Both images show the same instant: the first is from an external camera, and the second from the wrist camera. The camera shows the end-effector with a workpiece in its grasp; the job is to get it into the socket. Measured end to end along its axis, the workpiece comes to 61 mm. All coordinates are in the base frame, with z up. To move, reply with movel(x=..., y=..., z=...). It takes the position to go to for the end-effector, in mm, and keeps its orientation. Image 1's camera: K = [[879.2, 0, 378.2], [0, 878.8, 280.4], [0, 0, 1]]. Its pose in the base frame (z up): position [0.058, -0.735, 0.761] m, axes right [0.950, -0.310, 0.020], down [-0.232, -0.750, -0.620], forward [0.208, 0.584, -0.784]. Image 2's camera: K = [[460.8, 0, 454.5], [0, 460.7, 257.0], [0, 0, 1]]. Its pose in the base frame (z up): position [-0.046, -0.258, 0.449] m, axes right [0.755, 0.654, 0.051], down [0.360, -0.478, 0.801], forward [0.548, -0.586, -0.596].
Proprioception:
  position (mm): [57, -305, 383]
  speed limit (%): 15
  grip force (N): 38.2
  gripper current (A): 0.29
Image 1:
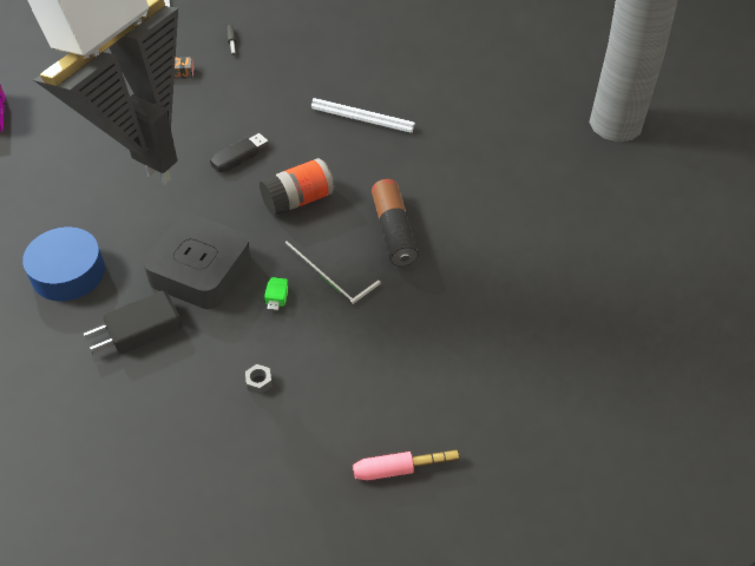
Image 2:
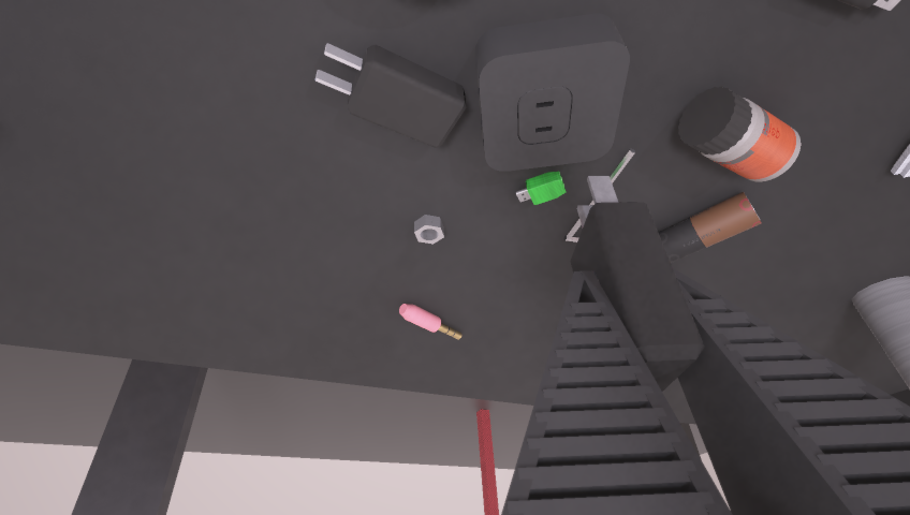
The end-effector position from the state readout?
[57, -305, 383]

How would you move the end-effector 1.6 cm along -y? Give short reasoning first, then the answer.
Now at [57, -305, 383]
Move by [0, -16, 0]
x: 57 + 0 = 57
y: -305 - 16 = -321
z: 383 + 0 = 383
Final answer: movel(x=57, y=-321, z=383)
